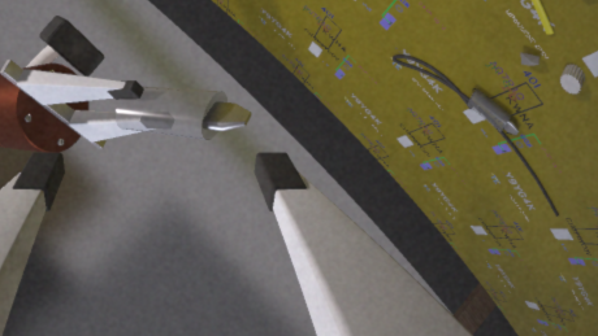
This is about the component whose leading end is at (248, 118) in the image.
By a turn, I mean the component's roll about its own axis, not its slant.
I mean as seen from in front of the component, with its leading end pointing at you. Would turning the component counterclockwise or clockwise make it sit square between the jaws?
counterclockwise
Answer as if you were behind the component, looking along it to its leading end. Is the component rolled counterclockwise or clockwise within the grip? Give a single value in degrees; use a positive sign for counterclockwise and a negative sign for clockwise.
20.0
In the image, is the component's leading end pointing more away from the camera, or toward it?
toward
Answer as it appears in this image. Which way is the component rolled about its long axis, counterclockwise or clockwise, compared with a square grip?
clockwise
